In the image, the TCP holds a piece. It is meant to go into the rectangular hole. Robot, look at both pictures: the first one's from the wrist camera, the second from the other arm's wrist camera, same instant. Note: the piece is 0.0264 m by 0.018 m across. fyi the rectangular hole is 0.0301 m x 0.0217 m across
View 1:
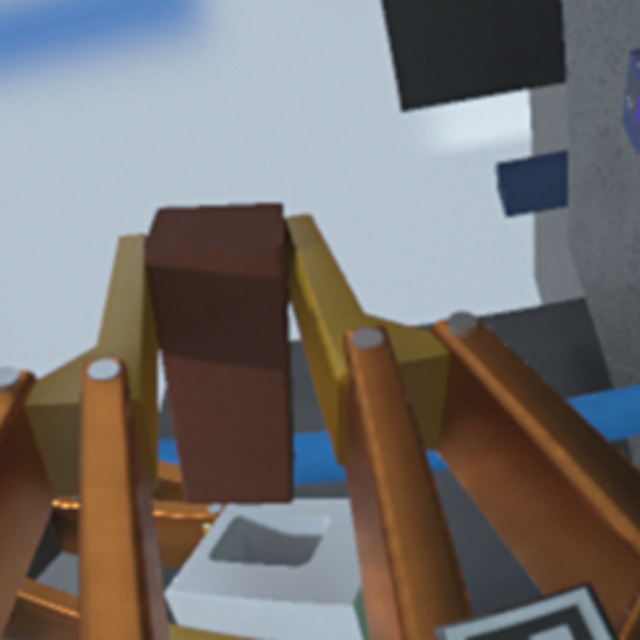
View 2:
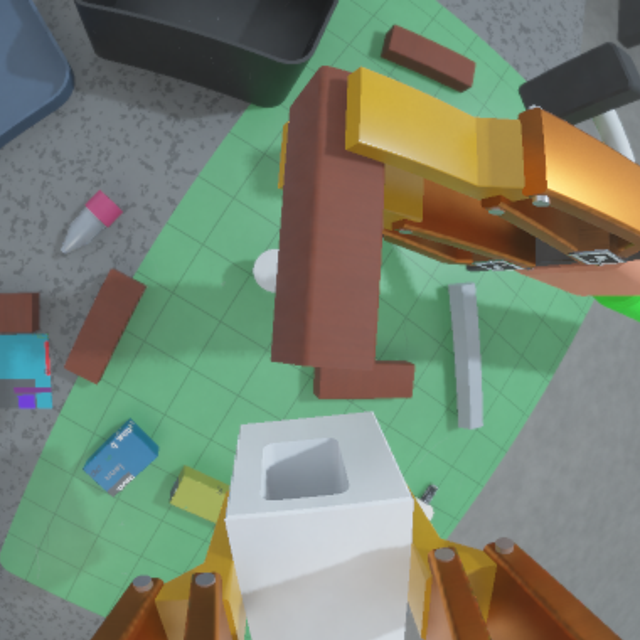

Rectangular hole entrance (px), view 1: [269, 538]
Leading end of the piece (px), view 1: [241, 478]
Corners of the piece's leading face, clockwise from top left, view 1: [193, 452], [295, 451], [293, 504], [184, 503]
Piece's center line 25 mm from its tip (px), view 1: [234, 407]
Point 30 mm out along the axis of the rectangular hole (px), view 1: [241, 453]
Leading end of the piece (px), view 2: [318, 365]
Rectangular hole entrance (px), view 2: [302, 466]
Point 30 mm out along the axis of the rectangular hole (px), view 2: [291, 356]
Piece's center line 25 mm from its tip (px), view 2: [325, 265]
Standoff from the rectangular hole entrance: 26 mm
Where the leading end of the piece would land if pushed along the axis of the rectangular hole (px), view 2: [326, 460]
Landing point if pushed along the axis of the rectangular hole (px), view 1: [266, 554]

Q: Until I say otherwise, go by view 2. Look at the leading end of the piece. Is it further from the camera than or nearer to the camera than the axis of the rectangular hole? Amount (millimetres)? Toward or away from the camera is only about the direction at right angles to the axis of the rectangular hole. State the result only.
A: 2 mm further

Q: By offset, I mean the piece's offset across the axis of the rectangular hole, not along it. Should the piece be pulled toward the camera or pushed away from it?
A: pulled

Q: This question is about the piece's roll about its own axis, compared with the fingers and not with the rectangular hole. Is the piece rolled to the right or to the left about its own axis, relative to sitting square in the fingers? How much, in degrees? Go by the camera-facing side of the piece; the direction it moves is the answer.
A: 10° left

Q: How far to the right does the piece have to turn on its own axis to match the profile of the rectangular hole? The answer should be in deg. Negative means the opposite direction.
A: -17

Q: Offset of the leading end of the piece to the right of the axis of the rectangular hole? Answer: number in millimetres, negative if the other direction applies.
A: +6

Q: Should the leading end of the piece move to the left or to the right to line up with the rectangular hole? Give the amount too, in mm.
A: 6 mm left

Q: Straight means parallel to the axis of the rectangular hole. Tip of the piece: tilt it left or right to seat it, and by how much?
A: Right by 9°

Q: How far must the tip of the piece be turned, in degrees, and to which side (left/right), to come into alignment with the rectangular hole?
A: 9 degrees, right

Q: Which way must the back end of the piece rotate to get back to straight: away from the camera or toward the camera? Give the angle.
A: Toward the camera, 16°

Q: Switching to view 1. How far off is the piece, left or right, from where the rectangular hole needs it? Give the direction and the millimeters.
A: 2 mm left

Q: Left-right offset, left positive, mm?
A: 2 mm

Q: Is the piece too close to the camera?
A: Yes.
